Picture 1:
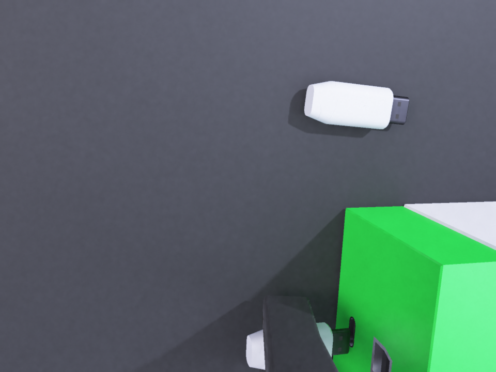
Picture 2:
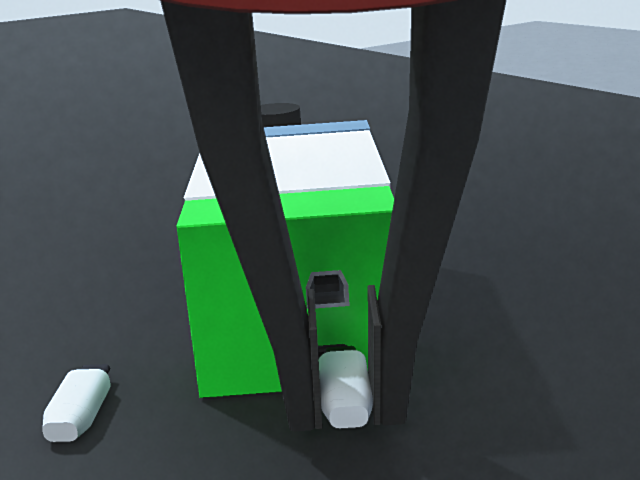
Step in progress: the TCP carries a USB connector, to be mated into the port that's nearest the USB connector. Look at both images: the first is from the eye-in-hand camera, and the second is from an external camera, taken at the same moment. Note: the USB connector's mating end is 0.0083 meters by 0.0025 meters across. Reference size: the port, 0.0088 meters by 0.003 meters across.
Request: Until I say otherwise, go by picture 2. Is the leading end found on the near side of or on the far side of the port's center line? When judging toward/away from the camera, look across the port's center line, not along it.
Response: near side
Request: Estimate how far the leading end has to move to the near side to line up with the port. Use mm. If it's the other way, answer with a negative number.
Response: -0.8
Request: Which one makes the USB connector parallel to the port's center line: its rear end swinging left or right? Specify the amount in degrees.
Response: 0°
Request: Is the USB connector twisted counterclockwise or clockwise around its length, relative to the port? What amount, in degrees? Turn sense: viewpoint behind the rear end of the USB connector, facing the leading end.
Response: clockwise, 1°
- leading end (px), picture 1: x=348, y=340
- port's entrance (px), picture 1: x=351, y=331
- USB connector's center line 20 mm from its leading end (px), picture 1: x=286, y=347
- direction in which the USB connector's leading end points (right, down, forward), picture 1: [0.96, -0.02, 0.26]
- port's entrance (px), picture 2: x=331, y=351
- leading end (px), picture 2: x=340, y=350
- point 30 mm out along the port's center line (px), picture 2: x=338, y=414
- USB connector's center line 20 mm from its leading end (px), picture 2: x=345, y=390
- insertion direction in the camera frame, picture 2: [-0.04, -0.36, 0.93]
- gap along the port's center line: 1.3 mm
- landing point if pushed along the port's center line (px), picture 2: x=339, y=347
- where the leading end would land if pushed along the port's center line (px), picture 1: x=352, y=340
